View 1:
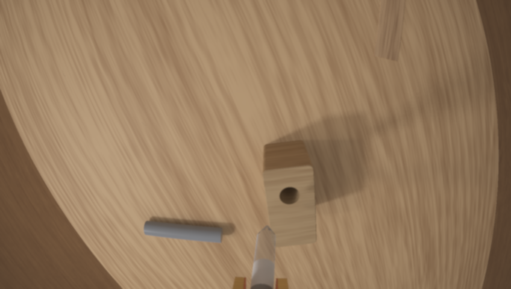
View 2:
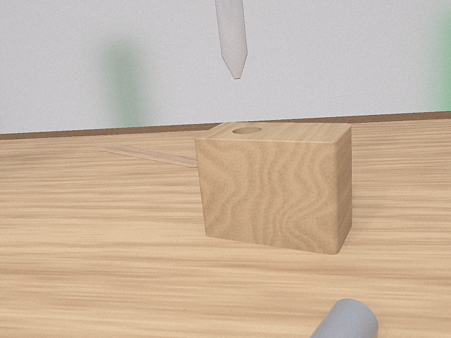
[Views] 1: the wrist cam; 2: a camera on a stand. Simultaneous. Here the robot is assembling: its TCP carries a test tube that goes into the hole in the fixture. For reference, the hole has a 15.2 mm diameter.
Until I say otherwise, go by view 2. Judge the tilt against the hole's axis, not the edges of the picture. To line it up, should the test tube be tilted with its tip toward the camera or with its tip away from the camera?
Tilt it 2° with its tip toward the camera.
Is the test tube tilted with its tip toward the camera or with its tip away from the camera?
It's tilted 2° with its tip away from the camera.
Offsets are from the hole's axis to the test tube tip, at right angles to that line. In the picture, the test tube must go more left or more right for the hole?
More right
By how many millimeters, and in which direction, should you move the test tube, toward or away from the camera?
18.0 mm away from the camera
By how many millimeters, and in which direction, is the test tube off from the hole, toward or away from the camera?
18.0 mm toward the camera
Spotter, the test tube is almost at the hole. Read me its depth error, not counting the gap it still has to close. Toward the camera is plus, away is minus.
+18.0 mm
